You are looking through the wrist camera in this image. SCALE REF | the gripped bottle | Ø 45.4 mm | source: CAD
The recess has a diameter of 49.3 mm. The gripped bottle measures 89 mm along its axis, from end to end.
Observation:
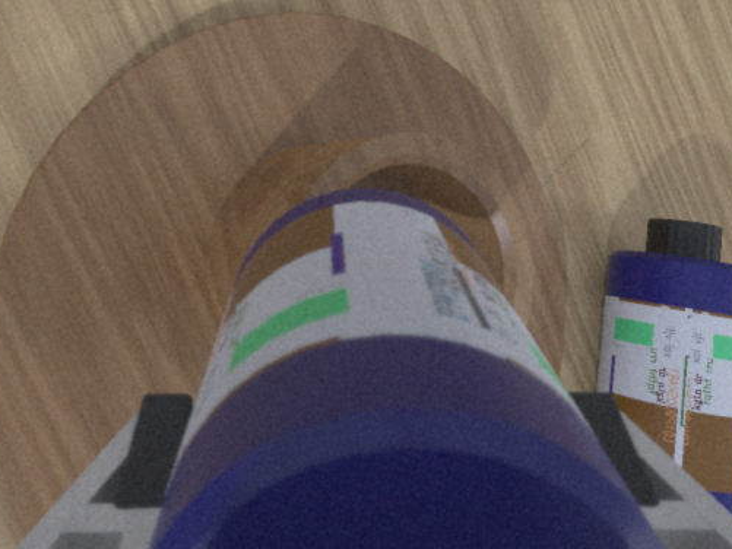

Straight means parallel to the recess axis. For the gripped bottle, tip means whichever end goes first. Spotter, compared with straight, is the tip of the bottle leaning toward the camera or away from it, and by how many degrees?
Away from the camera, 21°
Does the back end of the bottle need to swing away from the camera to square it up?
Yes
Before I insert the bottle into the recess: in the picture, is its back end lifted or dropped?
Dropped
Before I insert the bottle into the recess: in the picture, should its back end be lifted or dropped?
Lifted
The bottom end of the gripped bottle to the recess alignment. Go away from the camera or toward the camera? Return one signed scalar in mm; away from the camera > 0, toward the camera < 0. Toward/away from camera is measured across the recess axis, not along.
23.5
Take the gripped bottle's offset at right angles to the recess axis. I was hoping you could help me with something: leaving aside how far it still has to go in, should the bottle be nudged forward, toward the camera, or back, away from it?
back
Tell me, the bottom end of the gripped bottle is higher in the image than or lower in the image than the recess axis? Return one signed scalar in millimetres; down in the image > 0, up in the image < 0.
8.6
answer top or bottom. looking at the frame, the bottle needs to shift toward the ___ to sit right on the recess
top
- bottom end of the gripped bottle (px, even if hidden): (361, 311)
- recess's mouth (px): (417, 278)
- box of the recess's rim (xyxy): [313, 163, 509, 396]
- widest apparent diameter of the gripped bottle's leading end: 235 px
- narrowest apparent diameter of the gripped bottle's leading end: 223 px
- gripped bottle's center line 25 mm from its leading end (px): (370, 379)
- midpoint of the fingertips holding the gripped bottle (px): (376, 426)
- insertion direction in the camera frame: [-0.43, 0.10, 0.90]
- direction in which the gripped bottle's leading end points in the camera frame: [-0.01, -0.13, 0.99]
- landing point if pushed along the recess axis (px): (311, 297)
